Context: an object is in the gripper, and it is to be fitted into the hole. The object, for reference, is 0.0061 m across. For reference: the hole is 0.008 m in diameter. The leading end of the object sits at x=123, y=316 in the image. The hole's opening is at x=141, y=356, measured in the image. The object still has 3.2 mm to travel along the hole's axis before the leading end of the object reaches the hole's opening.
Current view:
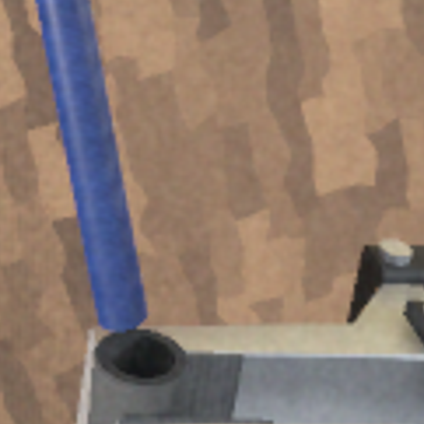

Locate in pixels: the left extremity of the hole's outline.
x=108, y=351
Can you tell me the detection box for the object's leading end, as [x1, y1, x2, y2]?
[97, 302, 148, 331]
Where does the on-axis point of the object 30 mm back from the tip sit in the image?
x=78, y=81
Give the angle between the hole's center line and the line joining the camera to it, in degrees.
54 deg
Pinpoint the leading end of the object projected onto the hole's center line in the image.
x=143, y=332
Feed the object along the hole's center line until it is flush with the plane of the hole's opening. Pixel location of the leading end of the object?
x=121, y=340
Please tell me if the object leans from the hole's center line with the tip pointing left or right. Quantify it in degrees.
Right, 14 deg
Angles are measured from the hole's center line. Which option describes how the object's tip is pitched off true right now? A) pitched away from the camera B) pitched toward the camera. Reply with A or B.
B
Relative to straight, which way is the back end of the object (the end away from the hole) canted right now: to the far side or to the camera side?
Far side
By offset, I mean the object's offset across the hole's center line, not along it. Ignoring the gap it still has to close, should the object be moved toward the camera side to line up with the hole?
Yes
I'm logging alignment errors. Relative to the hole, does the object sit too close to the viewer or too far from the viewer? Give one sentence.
It sits too far from the viewer.
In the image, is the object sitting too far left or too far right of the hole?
Left
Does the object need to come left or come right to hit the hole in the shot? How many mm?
Right, 2.6 mm
